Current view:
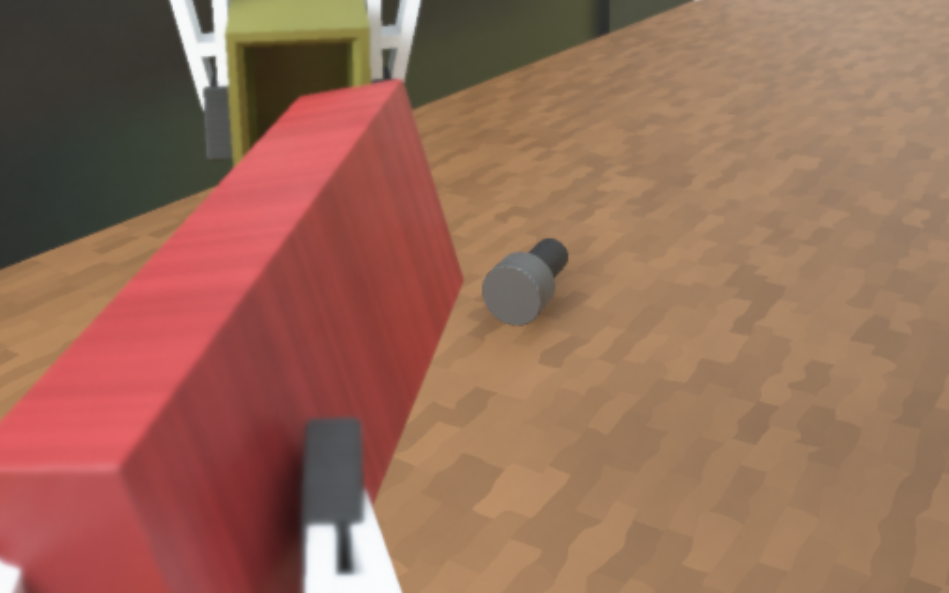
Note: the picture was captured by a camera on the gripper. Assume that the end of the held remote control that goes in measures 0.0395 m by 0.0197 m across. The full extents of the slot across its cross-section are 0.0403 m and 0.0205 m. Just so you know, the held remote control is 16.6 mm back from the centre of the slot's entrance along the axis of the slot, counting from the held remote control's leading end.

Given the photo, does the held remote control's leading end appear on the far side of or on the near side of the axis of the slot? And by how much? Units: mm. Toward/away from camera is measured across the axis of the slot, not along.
2.1 mm to the far side
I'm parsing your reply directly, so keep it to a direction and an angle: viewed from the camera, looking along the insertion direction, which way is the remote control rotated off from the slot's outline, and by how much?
counterclockwise 16°
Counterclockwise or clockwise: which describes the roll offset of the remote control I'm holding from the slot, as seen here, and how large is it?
Counterclockwise, 16°.
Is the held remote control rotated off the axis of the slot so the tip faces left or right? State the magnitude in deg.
21 degrees right
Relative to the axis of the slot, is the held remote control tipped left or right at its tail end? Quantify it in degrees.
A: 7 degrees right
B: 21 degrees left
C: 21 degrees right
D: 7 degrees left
B
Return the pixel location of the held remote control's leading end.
[382, 188]
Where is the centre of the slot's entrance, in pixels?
[302, 145]
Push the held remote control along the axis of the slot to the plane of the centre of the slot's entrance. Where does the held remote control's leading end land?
[375, 148]
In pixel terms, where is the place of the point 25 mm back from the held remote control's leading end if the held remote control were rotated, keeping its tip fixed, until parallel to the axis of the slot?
[395, 263]
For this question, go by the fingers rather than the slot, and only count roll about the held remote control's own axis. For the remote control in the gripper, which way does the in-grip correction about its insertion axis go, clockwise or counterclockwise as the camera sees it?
clockwise
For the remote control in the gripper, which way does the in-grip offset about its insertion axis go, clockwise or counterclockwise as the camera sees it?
counterclockwise
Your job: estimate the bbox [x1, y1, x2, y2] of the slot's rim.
[242, 44, 358, 239]
